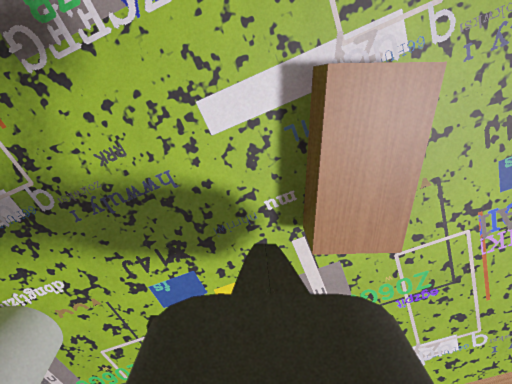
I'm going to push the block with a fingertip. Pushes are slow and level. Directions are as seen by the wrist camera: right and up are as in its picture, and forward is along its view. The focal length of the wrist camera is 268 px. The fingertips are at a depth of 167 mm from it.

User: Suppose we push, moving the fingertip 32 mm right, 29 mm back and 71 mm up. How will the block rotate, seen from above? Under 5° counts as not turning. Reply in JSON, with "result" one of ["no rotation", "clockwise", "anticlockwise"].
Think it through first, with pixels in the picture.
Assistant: The push goes from [264, 247] to [329, 121].
In the picture, it goes mostly up.
The center of mass is at [358, 162]. Projected to the push's height, it's at [365, 168].
The push's line passes left of the center of mass.
Pushing up, left of the center of mass, turns it clockwise.
Answer: {"result": "clockwise"}

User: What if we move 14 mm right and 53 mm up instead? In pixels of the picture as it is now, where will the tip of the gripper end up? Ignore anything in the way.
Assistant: [287, 162]

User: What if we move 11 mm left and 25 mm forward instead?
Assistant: [248, 240]

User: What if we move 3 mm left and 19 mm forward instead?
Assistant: [259, 241]

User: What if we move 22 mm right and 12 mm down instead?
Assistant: [300, 267]

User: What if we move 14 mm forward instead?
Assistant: [264, 243]

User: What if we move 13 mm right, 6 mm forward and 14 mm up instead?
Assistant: [284, 223]

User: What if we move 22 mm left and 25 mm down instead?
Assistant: [229, 286]
